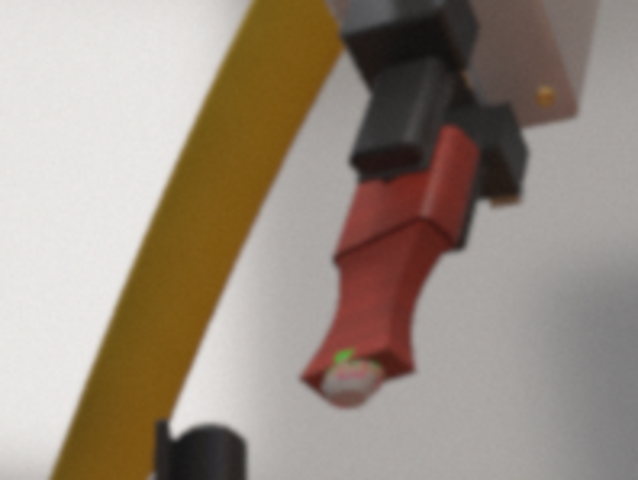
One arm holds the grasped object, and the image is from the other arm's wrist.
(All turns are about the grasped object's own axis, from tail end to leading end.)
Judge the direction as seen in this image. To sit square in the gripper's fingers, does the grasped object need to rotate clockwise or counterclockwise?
clockwise
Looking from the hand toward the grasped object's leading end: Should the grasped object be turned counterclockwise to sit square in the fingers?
yes
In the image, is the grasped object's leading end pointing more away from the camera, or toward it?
toward
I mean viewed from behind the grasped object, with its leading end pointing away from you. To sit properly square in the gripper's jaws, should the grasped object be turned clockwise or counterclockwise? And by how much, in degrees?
18° counterclockwise
